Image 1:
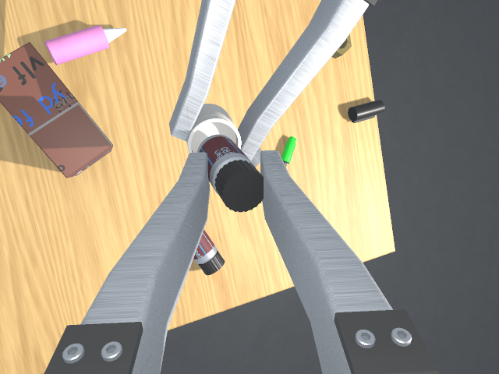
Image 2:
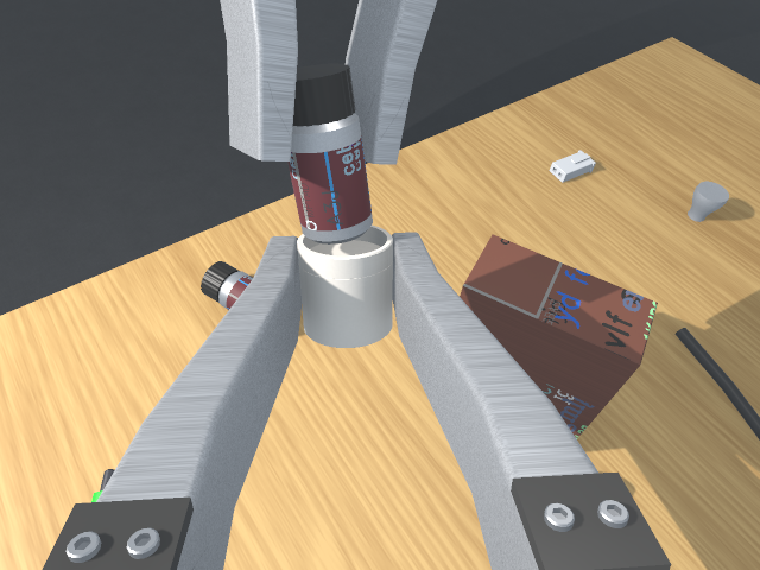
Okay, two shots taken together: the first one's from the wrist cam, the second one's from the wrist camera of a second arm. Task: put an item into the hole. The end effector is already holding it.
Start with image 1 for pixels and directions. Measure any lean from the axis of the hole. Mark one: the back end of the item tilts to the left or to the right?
right
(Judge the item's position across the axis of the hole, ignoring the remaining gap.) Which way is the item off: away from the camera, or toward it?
away
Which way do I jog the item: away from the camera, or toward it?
toward
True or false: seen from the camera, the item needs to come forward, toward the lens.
True
